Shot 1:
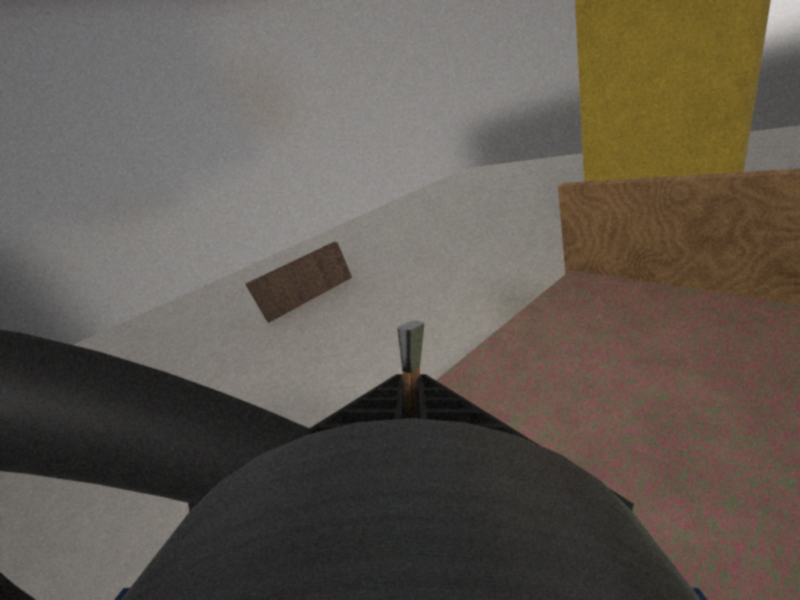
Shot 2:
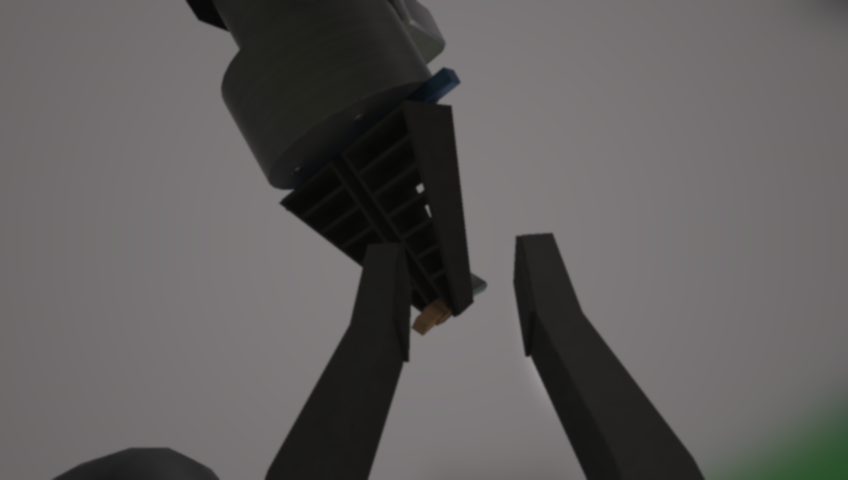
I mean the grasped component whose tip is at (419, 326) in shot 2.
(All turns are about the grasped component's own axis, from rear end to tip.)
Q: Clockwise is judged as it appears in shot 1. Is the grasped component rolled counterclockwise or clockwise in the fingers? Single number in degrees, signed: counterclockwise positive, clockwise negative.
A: -32
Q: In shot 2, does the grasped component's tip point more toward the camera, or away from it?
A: Toward
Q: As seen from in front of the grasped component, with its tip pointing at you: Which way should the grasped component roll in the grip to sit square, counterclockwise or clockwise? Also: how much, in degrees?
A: 32° clockwise
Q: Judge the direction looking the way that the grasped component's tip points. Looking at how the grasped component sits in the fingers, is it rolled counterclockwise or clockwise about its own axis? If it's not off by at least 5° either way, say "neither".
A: Clockwise
